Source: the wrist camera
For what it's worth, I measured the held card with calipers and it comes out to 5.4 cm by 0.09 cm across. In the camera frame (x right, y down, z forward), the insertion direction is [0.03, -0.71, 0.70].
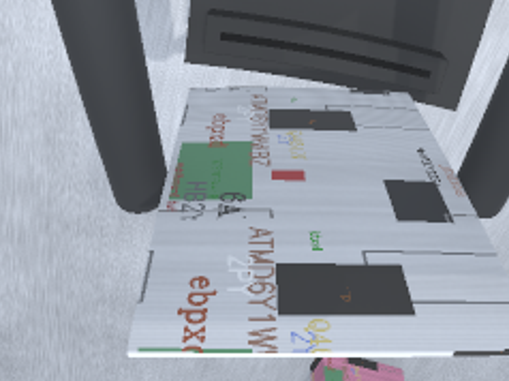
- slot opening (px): (328, 52)
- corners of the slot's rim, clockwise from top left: (221, 32), (430, 71), (428, 78), (220, 40)
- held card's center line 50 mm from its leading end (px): (320, 196)
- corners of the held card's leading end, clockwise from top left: (195, 87), (402, 92), (402, 95), (195, 90)
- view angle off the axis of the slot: 18 degrees
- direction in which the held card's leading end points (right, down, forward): [0.00, -0.71, 0.70]
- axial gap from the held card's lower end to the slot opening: 9 mm
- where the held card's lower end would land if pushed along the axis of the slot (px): (298, 76)

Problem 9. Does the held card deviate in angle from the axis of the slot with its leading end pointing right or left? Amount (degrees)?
left, 1 degree

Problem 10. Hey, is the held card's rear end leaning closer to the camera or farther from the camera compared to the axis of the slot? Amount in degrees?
farther, 1 degree

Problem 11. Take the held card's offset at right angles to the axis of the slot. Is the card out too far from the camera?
Yes

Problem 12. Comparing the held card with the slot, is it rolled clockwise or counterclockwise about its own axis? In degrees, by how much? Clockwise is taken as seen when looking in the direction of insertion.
counterclockwise, 8 degrees

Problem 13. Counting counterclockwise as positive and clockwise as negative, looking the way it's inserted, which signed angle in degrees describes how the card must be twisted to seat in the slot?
-8°
